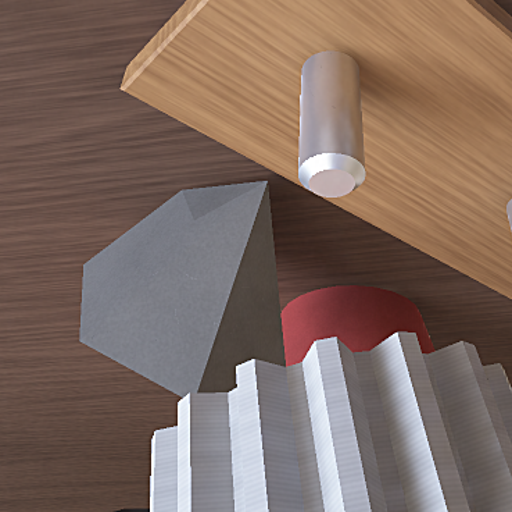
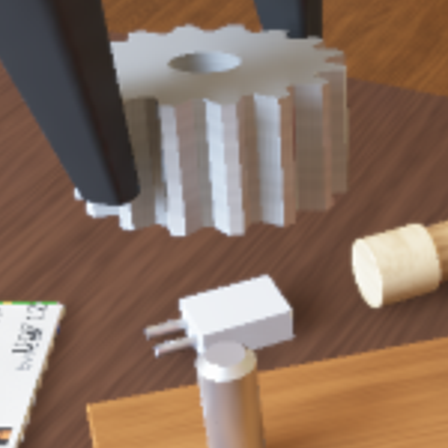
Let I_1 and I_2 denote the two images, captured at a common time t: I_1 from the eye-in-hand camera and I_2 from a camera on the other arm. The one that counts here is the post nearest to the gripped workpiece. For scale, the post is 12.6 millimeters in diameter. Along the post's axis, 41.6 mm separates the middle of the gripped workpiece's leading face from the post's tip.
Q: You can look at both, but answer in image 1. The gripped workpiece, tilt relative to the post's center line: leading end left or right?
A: Left
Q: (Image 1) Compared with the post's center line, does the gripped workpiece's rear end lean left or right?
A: Right
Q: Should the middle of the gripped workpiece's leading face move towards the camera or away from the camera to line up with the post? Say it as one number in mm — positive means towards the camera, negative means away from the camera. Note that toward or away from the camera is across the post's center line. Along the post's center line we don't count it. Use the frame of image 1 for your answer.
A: +3
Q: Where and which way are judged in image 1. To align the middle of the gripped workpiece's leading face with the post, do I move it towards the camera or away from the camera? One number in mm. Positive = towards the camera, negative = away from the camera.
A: +3
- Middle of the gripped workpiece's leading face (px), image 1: [335, 431]
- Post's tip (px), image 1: [331, 183]
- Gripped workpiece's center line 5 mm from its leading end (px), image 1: [342, 468]
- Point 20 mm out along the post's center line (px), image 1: [333, 282]
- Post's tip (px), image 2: [225, 354]
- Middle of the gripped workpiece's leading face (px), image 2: [213, 183]
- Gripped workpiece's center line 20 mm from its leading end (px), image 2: [205, 75]
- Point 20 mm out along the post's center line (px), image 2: [214, 274]
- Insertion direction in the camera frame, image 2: [0.01, 0.72, 0.69]
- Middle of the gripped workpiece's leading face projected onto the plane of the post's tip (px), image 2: [235, 358]
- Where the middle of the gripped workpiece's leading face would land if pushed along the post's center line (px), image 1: [332, 192]
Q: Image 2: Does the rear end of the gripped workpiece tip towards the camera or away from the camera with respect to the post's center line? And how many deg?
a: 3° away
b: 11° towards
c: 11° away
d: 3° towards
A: c
